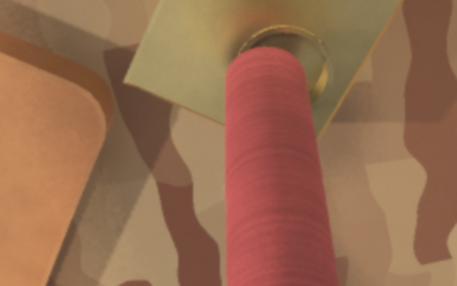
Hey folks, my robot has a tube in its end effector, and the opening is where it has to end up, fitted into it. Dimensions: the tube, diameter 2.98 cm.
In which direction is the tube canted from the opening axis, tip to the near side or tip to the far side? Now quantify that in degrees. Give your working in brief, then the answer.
If it were straight, the tube would be seen about 21° from end-on
It's seen about 34° from end-on
Its rear end leans 34 - 21 = 13° to the far side, so its tip points to the near side
Answer: near side, 13°
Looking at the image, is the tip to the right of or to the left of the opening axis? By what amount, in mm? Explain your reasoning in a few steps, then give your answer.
Tip at [265, 81], opening at [284, 73]
Gap along the axis ≈ 8.7 mm
Pushed straight in, it lands at [264, 72]
Its miss has a component of 19.2 px left
Scale that way ≈ 2.63 px/mm
Offset = 19.2 / 2.63 = 7.3 mm
Answer: left, 7.3 mm
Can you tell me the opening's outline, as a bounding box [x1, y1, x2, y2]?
[240, 32, 327, 113]
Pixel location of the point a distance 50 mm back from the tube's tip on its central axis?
[273, 171]
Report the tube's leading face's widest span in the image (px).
81 px
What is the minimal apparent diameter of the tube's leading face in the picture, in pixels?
66 px
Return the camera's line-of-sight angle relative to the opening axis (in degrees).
21°
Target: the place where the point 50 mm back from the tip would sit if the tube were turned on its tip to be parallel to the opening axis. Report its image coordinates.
[269, 141]
